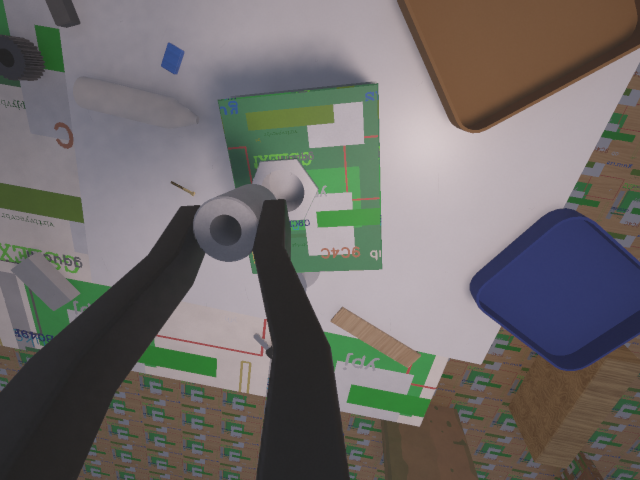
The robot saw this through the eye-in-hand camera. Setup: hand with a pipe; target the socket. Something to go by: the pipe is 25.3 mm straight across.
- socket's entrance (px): (282, 191)
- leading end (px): (253, 209)
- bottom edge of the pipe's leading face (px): (254, 233)
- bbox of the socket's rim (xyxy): [261, 169, 304, 212]
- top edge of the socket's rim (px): (281, 169)
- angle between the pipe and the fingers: 24.9°
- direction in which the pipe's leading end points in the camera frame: [0.04, -0.26, 0.96]
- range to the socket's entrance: 21.6 cm
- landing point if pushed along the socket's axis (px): (274, 184)
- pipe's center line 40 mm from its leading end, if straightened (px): (225, 242)
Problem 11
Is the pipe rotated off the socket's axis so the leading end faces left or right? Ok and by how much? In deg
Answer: left, 3.1°
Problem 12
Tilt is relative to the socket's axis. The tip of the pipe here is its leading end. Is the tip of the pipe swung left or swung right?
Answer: It's swung left.
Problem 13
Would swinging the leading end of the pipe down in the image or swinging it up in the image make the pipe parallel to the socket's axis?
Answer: up
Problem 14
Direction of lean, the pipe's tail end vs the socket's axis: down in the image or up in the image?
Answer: up
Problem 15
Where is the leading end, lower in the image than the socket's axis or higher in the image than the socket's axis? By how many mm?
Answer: higher, 4.5 mm
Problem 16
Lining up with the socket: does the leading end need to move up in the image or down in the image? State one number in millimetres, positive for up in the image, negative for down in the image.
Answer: -4.5
